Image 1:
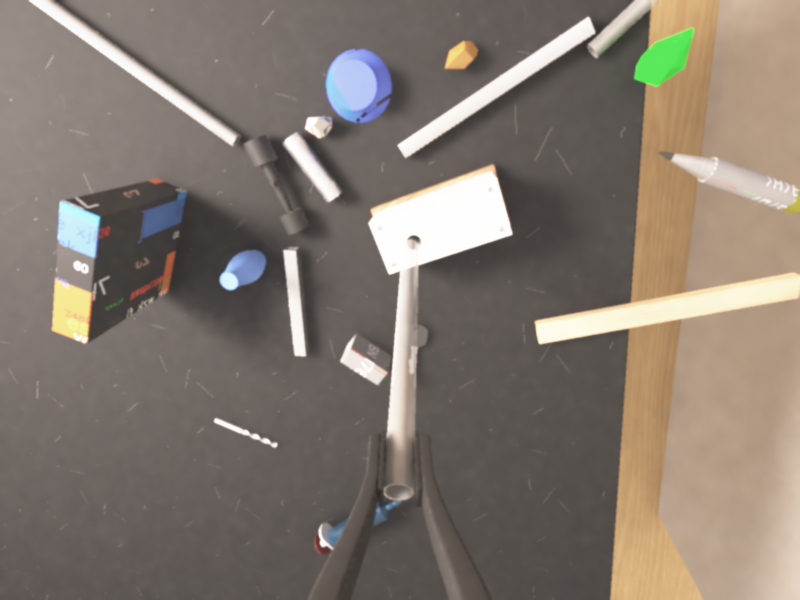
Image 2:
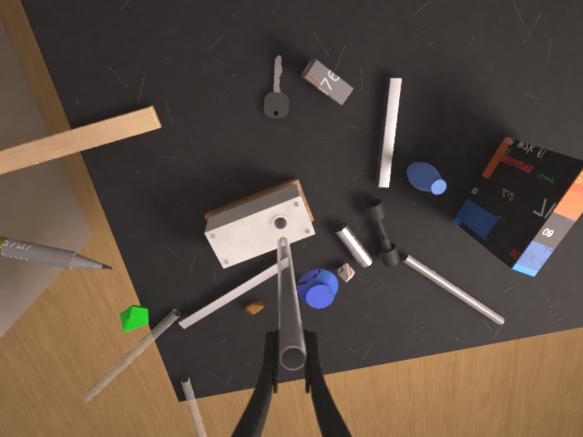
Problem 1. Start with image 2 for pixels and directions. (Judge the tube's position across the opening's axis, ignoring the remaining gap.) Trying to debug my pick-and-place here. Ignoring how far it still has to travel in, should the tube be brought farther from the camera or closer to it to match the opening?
Closer

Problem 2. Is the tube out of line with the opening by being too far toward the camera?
No

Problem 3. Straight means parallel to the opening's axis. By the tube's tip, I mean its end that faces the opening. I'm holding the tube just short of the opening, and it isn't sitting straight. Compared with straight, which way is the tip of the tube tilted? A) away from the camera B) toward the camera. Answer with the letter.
A
